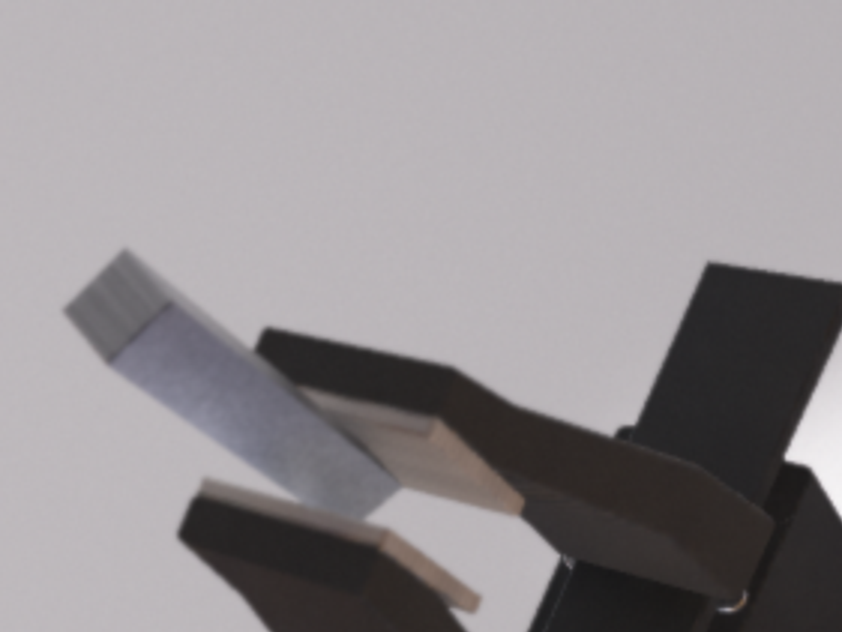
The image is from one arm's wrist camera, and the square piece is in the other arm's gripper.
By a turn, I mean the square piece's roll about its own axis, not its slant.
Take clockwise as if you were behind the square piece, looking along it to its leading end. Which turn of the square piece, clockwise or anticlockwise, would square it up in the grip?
clockwise
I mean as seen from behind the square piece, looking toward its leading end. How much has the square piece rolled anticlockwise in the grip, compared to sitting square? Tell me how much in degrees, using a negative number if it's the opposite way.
30
